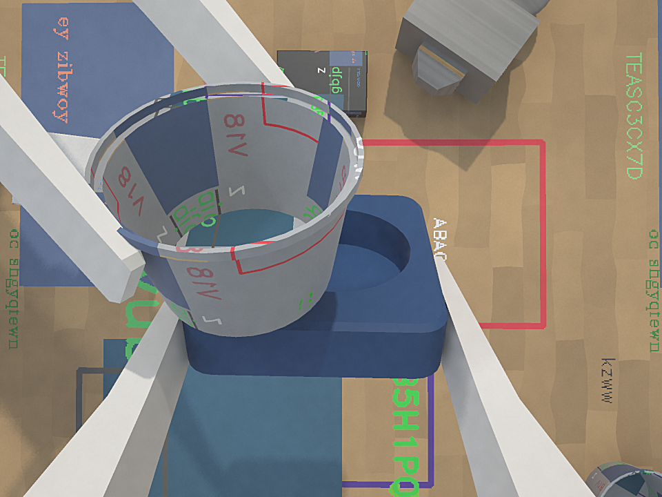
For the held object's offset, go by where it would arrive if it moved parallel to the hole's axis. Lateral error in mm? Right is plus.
-21.7 mm

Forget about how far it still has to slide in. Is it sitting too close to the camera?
Yes

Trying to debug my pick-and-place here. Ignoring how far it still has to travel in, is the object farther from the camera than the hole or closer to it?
Closer

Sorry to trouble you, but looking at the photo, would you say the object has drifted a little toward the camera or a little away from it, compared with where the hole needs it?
toward

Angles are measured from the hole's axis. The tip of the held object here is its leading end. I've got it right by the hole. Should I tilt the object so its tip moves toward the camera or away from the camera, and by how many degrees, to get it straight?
Tip toward the camera, 12.7°

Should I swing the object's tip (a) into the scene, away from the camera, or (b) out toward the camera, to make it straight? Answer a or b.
b

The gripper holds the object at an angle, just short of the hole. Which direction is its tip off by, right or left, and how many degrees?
Right, 2.7 degrees

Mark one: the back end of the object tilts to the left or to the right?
left

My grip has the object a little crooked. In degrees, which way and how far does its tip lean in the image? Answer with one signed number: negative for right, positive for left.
-2.7°
